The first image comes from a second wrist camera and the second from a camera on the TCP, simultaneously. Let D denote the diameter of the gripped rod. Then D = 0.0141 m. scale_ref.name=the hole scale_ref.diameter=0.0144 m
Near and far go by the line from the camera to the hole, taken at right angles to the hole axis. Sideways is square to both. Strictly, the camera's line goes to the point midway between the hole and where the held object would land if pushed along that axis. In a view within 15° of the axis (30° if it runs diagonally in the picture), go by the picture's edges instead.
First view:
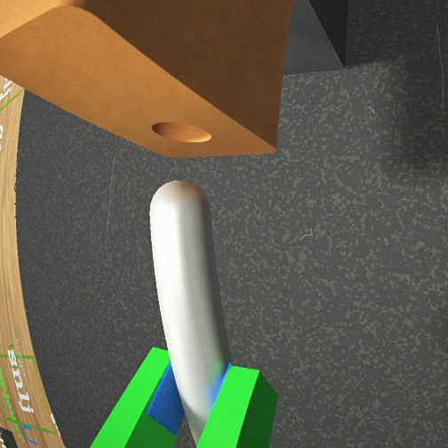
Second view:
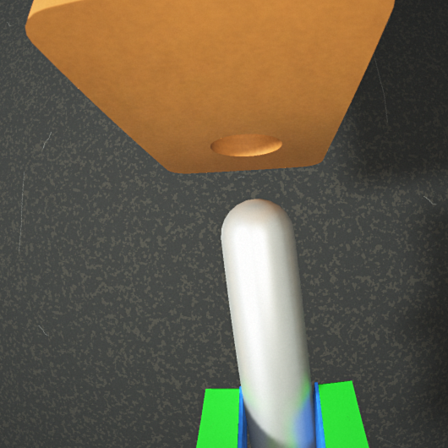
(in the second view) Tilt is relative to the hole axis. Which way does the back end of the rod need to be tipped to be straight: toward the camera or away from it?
The back end needs to be tipped toward the camera.

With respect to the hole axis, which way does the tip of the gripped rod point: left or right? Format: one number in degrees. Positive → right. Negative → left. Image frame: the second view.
-4

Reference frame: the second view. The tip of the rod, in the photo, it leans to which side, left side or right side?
left

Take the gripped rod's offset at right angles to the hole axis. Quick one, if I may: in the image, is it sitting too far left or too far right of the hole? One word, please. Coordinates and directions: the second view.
right

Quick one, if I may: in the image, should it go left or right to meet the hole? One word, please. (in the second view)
left
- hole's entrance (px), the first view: x=181, y=132
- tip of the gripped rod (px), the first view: x=179, y=180
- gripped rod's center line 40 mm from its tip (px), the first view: x=201, y=361
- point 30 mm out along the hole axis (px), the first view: x=171, y=270
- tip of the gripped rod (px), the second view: x=253, y=199
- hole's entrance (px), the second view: x=246, y=146
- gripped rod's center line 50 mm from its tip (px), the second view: x=281, y=428
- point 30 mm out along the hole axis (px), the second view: x=253, y=299
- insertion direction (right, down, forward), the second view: [-0.05, -0.95, 0.31]
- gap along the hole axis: 10.8 mm
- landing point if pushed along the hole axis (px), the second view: x=250, y=146
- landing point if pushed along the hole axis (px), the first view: x=184, y=133

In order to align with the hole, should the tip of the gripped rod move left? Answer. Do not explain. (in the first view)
yes

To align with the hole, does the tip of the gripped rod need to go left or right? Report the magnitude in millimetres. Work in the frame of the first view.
left, 0.8 mm
